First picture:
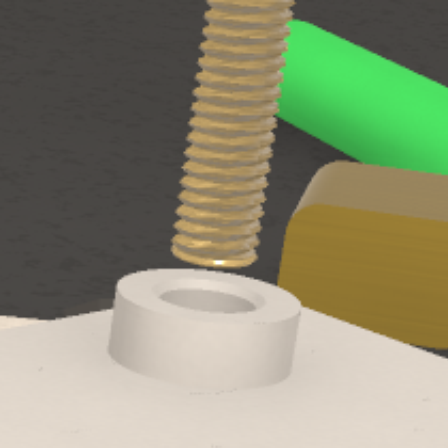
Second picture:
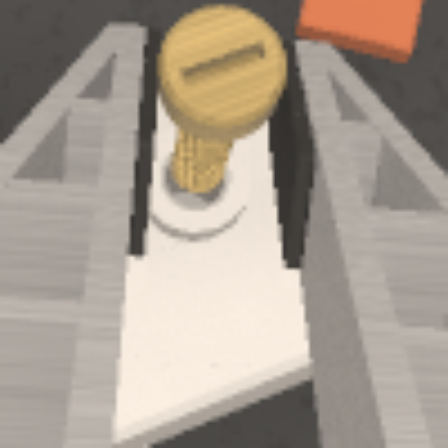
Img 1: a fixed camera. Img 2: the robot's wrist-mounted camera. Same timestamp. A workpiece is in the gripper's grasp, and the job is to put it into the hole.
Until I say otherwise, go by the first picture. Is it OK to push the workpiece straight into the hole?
Yes. It's lined up and straight, so push it straight in.
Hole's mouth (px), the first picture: [208, 295]
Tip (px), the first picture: [213, 256]
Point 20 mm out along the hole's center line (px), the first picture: [240, 81]
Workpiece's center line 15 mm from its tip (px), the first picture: [236, 95]
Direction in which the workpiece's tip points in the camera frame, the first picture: [-0.06, 0.91, 0.41]
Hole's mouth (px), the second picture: [195, 176]
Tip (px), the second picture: [197, 167]
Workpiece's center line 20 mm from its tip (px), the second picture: [206, 130]
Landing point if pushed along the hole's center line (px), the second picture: [196, 173]
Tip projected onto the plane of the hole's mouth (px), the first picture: [207, 294]
